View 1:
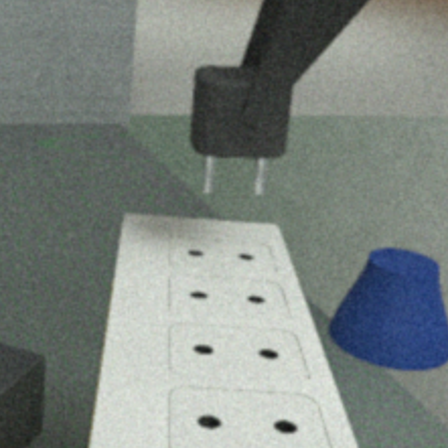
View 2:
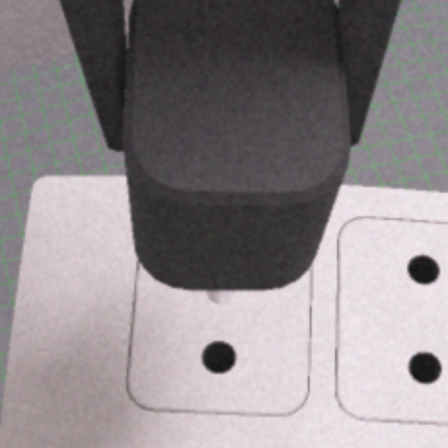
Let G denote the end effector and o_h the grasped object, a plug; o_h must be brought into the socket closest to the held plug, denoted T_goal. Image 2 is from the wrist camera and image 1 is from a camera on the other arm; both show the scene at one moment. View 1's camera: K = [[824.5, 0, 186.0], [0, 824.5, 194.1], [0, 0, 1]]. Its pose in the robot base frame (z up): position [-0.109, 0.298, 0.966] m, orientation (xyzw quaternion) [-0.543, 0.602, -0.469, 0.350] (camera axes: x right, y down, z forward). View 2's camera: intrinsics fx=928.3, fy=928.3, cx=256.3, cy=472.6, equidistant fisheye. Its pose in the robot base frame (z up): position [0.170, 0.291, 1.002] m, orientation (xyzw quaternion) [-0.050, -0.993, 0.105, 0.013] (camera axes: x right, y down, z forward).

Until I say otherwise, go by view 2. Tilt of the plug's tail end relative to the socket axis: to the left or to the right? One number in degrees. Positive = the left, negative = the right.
-3.6
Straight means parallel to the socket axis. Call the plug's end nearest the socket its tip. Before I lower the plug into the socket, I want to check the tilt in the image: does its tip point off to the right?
No
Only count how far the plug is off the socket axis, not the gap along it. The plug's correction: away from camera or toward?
Toward the camera.
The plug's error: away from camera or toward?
Away from the camera.
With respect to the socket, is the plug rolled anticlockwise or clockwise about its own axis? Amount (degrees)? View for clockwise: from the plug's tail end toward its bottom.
anticlockwise, 3.8 deg
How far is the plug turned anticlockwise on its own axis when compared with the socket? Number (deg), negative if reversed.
3.8
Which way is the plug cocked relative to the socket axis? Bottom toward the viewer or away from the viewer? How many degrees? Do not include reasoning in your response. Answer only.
away, 1.9 deg
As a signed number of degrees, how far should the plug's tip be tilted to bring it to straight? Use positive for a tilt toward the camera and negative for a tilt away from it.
+1.9°
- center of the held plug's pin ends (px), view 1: [232, 192]
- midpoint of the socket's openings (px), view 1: [220, 255]
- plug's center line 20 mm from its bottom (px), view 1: [237, 140]
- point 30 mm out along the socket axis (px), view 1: [229, 178]
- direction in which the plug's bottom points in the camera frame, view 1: [-0.06, 0.92, 0.38]
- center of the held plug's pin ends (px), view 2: [219, 234]
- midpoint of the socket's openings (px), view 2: [222, 306]
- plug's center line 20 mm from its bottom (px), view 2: [226, 171]
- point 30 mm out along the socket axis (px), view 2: [217, 230]
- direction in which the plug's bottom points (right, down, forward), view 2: [-0.08, 0.18, 0.98]
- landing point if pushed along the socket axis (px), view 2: [222, 297]
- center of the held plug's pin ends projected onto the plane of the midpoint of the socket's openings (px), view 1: [225, 255]
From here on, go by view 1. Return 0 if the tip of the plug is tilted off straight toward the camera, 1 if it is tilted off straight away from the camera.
1
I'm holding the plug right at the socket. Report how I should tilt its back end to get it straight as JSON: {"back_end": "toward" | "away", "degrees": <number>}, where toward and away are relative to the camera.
{"back_end": "away", "degrees": 3.9}
